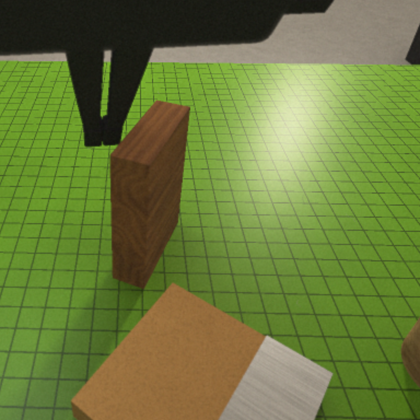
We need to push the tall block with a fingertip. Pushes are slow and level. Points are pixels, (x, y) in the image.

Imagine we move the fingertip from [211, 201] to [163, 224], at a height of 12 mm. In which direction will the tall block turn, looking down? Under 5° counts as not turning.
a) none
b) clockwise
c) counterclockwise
c
